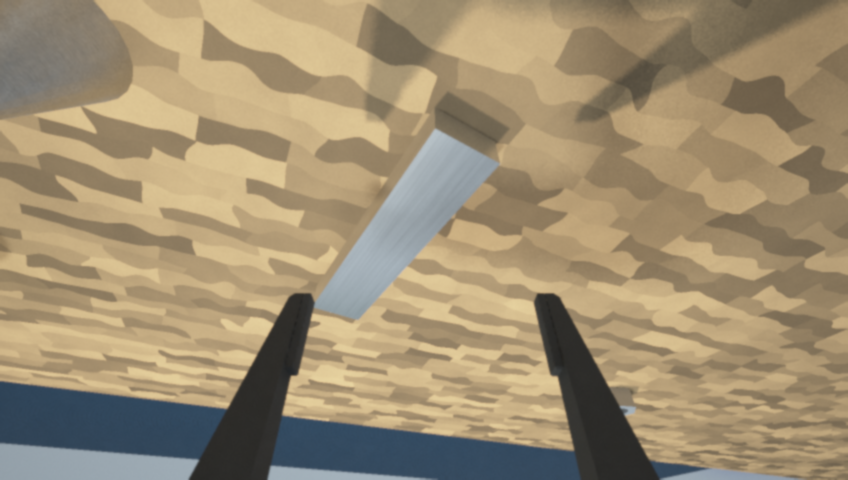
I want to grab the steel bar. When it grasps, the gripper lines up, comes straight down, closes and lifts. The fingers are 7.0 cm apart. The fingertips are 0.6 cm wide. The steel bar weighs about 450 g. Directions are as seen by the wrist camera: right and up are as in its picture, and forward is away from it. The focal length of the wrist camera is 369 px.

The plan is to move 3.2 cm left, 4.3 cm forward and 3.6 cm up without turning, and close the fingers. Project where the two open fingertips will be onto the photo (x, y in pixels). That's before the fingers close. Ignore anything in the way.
[268, 199] and [429, 199]

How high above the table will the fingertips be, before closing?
0.9 cm

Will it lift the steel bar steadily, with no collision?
No.

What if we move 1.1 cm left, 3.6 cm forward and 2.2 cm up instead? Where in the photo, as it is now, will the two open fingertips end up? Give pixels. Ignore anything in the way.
[312, 229] and [481, 229]

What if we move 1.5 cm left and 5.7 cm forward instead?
[317, 278] and [466, 278]

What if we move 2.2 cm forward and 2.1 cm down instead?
[330, 343] and [516, 343]

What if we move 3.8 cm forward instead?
[340, 283] and [507, 283]

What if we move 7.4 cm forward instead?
[356, 275] and [491, 275]

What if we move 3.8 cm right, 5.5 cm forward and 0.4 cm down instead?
[429, 286] and [579, 286]

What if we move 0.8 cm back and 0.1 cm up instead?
[305, 297] and [543, 297]
